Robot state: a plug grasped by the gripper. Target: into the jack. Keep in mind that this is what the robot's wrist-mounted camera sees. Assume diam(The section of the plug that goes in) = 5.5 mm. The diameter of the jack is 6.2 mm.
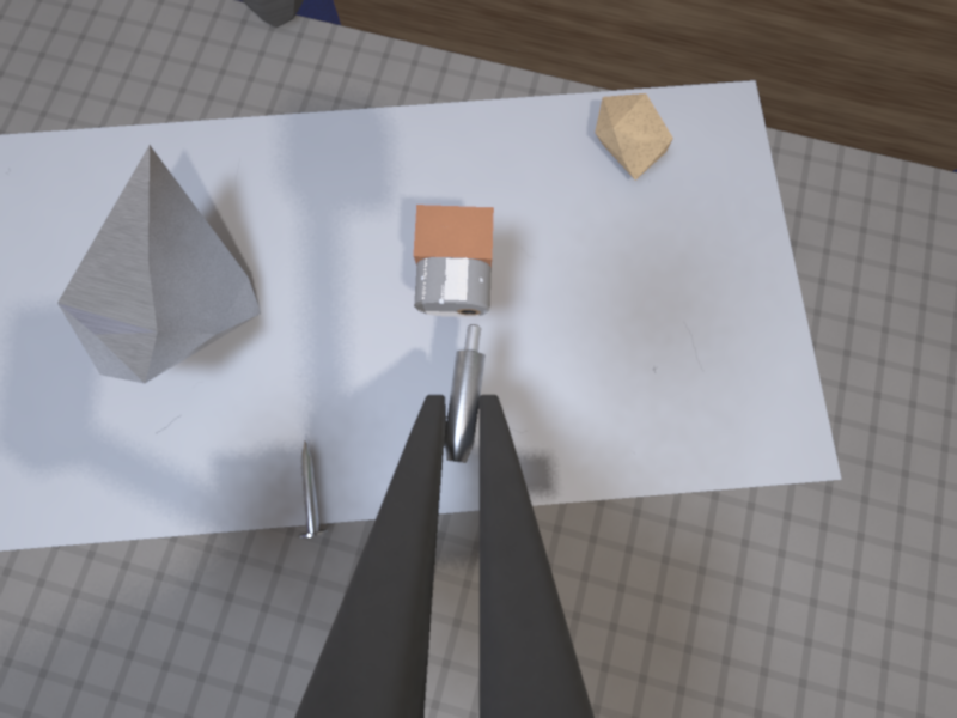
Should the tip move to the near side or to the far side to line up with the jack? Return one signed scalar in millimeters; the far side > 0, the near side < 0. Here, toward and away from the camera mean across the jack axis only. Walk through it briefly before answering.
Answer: Tip at (474, 325), jack at (468, 312)
Gap along the axis ≈ 5.4 mm
Pushed straight in, it lands at (475, 311)
Its miss has a component of 0.6 px to the near side
Scale that way ≈ 0.73 px/mm
Offset = 0.6 / 0.73 = 0.8 mm
So: 0.8
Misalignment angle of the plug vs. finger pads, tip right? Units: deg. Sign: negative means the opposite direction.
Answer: 7
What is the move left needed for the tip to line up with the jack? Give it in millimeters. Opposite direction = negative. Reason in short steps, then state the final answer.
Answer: Tip at (474, 325), jack at (468, 312)
Gap along the axis ≈ 5.4 mm
Pushed straight in, it lands at (475, 311)
Its miss has a component of 6.5 px right
Scale that way ≈ 2.61 px/mm
Offset = 6.5 / 2.61 = 2.5 mm
So: 2.5
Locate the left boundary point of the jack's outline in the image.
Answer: (460, 311)
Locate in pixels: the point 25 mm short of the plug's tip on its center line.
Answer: (465, 390)
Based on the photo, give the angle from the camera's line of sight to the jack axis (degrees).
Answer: 74
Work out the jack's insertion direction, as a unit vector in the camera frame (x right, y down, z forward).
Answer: [0.04, -0.98, 0.18]
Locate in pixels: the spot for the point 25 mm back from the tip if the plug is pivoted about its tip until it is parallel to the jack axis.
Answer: (472, 390)
